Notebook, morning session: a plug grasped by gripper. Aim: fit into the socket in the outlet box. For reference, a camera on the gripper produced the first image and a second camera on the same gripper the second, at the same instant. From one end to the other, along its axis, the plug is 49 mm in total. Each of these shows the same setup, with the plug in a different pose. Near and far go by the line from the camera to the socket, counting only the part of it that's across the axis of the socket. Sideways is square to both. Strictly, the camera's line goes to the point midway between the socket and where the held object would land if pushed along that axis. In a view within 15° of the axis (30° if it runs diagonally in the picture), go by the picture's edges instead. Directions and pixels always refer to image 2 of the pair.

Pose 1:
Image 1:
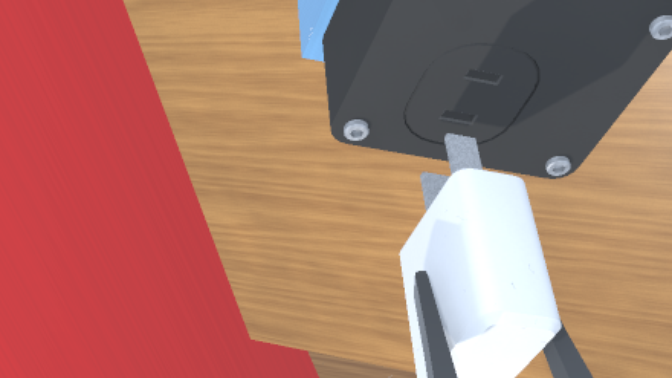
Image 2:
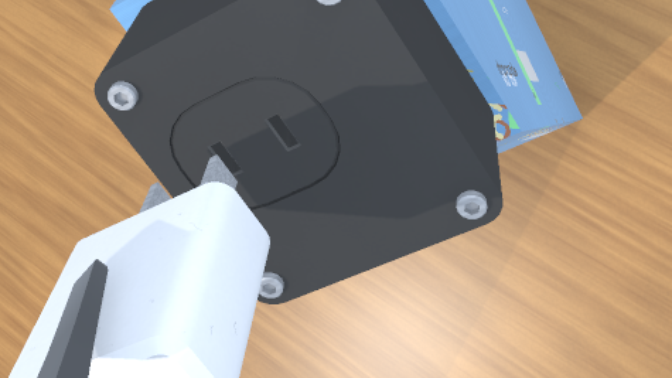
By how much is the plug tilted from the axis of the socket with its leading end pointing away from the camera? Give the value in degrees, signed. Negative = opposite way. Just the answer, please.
0
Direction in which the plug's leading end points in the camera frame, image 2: [0.15, -0.43, 0.89]

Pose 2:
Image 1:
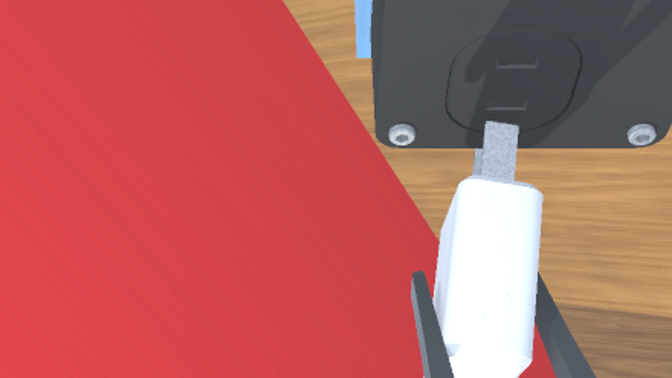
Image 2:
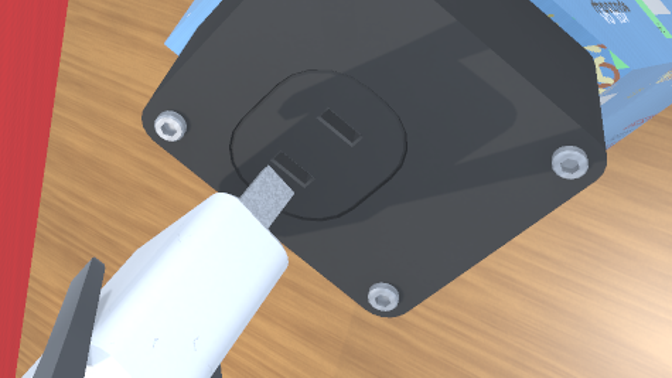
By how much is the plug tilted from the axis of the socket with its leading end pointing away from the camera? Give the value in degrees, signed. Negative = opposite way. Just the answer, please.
-7
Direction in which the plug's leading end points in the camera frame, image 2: [0.47, -0.44, 0.76]

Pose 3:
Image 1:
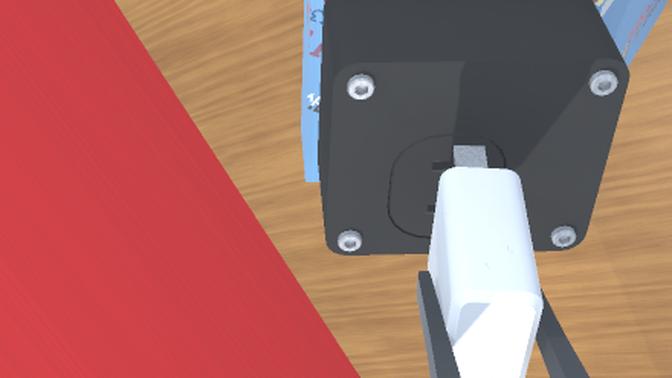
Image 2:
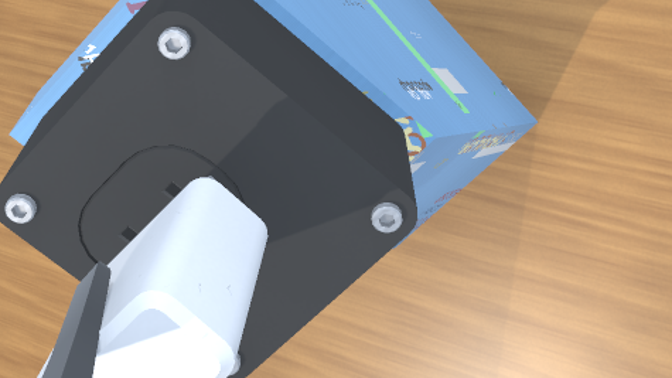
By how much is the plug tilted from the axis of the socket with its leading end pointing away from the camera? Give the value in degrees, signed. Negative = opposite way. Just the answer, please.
3
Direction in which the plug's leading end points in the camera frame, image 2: [0.12, -0.27, 0.96]

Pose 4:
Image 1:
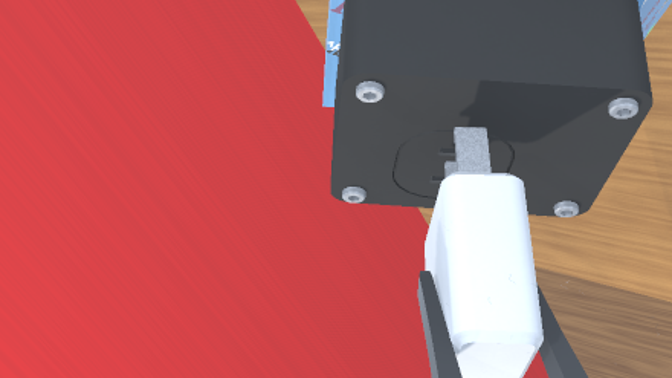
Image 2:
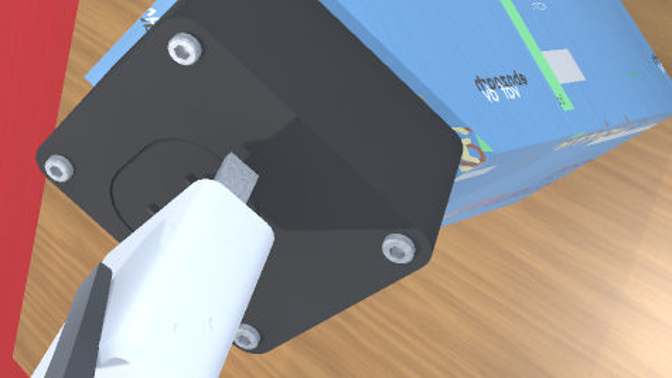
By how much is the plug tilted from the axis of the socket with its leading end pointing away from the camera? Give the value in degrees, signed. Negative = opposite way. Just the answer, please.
3
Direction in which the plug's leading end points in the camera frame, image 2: [0.28, -0.46, 0.84]

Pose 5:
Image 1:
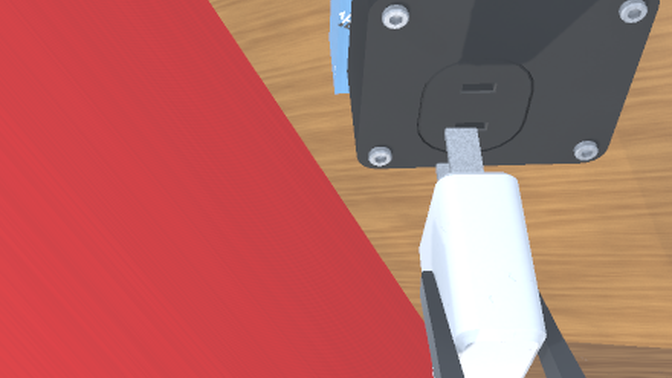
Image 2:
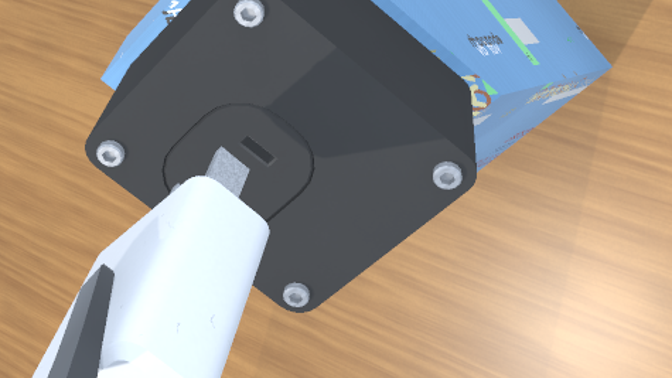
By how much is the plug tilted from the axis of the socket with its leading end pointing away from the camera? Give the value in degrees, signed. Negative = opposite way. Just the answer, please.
-5
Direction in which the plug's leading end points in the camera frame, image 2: [0.23, -0.49, 0.84]

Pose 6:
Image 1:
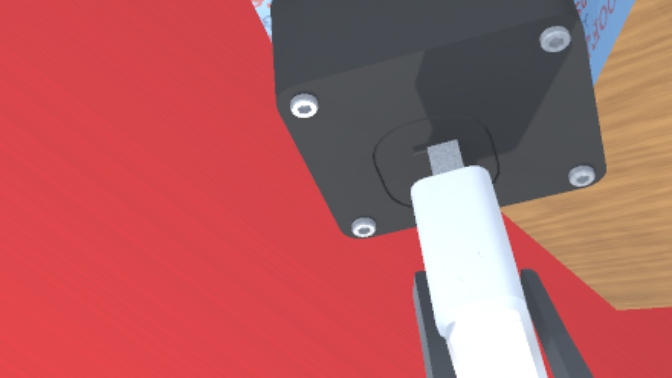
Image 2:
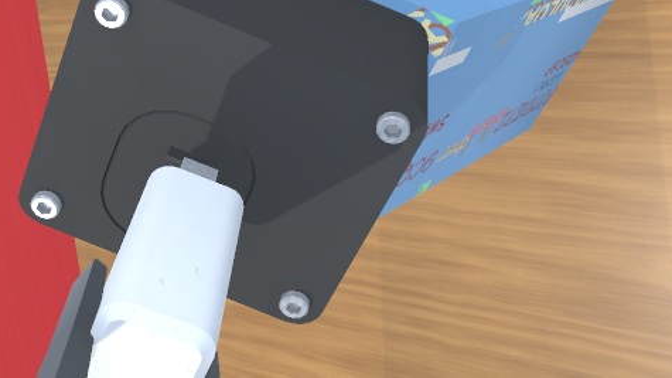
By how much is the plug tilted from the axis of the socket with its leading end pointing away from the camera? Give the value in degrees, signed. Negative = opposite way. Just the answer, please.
6
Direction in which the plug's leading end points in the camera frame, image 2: [0.08, -0.37, 0.93]
